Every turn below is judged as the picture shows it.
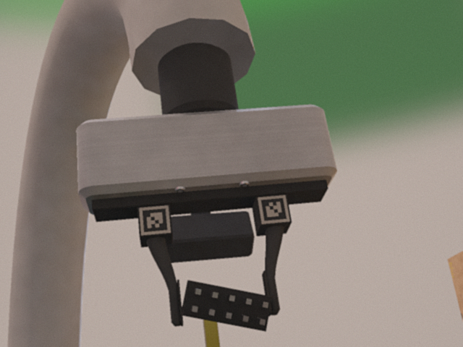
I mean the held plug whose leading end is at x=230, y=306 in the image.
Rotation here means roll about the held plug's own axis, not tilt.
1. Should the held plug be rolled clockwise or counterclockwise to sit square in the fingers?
Counterclockwise
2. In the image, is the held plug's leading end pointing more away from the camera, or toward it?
Toward
